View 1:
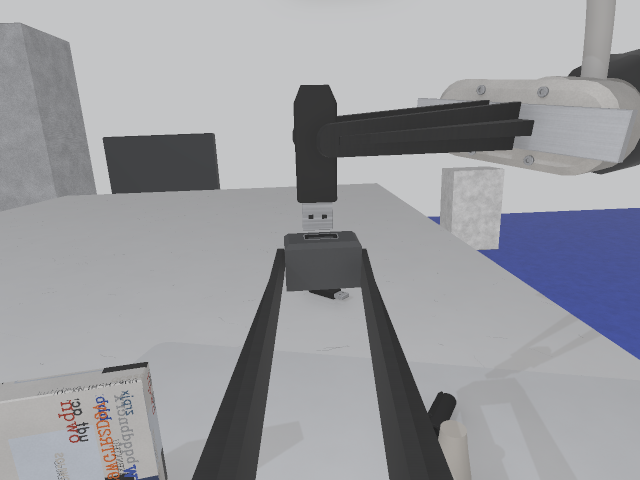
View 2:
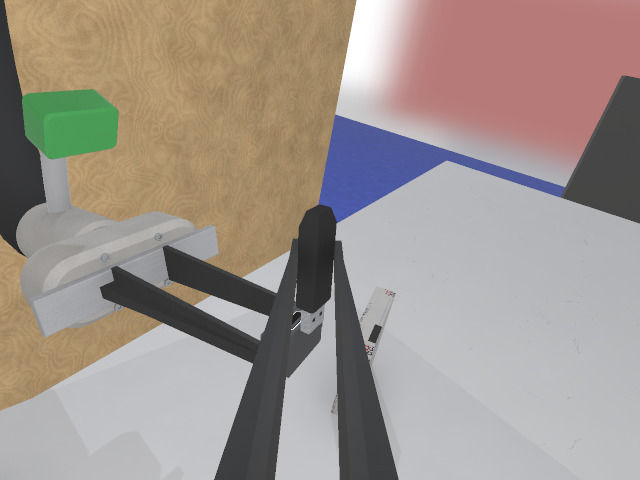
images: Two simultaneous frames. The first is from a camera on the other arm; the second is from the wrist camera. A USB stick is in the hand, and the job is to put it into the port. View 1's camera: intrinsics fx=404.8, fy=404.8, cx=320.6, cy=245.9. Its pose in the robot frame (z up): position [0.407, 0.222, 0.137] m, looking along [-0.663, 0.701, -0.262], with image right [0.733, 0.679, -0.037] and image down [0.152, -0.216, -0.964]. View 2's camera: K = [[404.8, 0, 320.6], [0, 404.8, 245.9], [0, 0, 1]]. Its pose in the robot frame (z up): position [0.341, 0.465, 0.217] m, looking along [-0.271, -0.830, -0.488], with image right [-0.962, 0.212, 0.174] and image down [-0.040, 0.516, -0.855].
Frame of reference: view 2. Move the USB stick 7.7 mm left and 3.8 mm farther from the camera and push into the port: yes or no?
No. Turn the USB stick 3° counterclockwise, as seen from its back end. Then make that move, and push it straight in.
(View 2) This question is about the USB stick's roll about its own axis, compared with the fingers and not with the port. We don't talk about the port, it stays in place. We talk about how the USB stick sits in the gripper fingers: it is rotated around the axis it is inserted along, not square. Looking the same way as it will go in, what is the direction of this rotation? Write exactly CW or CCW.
CW
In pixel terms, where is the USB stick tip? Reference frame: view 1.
[317, 228]
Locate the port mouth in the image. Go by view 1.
[321, 236]
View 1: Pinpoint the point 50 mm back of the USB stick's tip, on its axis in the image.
[314, 96]
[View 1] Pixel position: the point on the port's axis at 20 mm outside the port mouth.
[320, 185]
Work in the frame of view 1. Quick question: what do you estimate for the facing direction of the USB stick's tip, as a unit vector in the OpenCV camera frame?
[0.02, 0.92, 0.38]
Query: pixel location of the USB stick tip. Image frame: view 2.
[312, 325]
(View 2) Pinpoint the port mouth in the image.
[294, 320]
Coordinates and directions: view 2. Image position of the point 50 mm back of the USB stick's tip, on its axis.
[318, 218]
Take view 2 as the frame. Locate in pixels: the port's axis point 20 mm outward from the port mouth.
[295, 281]
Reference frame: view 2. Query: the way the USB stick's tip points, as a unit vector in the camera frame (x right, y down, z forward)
[-0.06, 0.89, 0.44]
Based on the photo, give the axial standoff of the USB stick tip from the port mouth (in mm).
0.2 mm
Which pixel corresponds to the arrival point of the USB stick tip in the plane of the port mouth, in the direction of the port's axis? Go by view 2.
[312, 326]
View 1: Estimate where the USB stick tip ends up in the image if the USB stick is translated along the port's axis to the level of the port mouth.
[317, 228]
